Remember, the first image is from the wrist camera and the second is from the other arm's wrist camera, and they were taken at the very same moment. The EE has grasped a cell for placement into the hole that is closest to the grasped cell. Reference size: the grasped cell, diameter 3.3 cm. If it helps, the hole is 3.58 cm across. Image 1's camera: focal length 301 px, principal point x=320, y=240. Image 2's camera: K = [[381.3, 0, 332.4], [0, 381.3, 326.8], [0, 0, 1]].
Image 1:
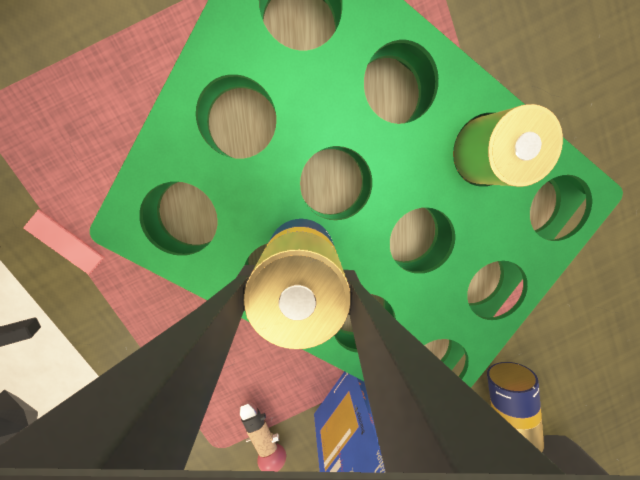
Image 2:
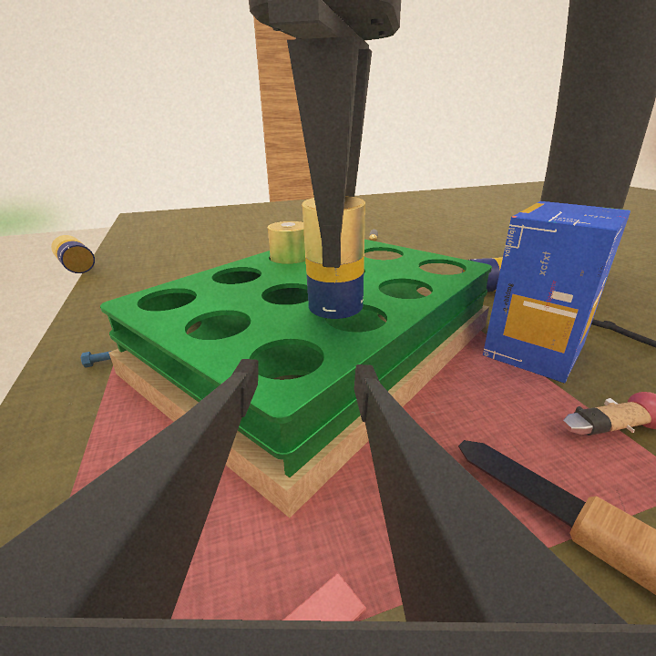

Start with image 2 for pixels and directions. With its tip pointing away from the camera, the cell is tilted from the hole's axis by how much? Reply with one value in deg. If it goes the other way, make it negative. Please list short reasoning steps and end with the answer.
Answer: Tip at x=335, y=305
20 mm back along its center line: x=335, y=275
If it were straight, that would be at x=335, y=274
The difference has a component of 0.7 px nearer to the camera
At about 0.61 px/mm, that's 0.7 / 0.61 = 1.1 mm
Its tail end leans asin(1.1 / 20) = 3° that way, so its tip points further from the camera
Answer: 3

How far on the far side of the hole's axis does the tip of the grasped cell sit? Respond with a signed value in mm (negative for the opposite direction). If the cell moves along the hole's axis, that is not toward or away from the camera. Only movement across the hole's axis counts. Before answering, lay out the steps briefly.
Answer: Image 2: tip at x=335, y=305, hole at x=356, y=316
Image 1: tip at x=301, y=250, hole at x=278, y=275
Let g be the gap along the axis, d the offset away from image 2's camera, and s the offset to the right in image 2
s ≈ -11.9 mm
In image 2 it looks 6.6 mm out along the axis: 0.89 g + 0.45 d + 0.01 s = 6.6
In image 1 it looks 10.1 mm across the axis (right is positive): 0.97 d + 0.23 s = 10.1
Solving: g = 0.9 mm, d = 13.2 mm
Answer: 13.2

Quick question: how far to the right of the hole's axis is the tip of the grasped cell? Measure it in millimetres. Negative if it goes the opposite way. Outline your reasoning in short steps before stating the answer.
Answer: Tip at x=335, y=305, hole at x=356, y=316
Gap along the axis ≈ 1.0 mm
Pushed straight in, it lands at x=335, y=307
Its miss has a component of 20.2 px to the left
Scale that way ≈ 1.7 px/mm
Offset = 20.2 / 1.7 = 11.9 mm
Answer: -11.9
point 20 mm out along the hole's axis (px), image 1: x=276, y=290
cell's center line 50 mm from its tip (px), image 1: x=298, y=288
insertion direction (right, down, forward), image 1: [-0.10, -0.22, 0.97]
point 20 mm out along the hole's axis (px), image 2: x=356, y=284
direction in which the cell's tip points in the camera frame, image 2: [0.02, 0.85, 0.52]
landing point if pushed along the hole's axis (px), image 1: x=301, y=250
